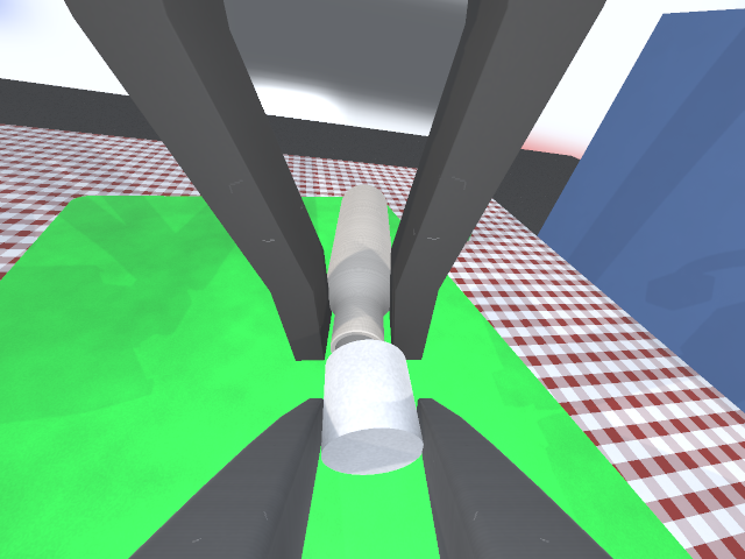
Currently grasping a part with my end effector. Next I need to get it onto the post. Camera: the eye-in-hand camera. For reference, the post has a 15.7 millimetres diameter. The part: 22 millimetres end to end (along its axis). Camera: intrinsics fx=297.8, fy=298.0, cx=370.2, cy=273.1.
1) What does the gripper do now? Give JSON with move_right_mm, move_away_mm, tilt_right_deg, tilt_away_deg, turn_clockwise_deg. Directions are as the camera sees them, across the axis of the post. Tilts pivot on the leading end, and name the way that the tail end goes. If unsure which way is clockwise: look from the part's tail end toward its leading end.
{"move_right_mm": -2.5, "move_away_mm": -0.2, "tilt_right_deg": -5, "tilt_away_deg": 0, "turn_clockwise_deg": 0}
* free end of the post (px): (357, 349)
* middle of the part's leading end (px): (366, 365)
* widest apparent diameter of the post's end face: 54 px
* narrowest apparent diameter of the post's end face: 35 px
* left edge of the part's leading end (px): (325, 367)
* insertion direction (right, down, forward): [0.00, -0.60, 0.80]
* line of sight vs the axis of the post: 51°
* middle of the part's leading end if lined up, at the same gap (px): (356, 365)
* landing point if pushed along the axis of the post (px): (366, 350)
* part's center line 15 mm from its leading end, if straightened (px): (365, 420)
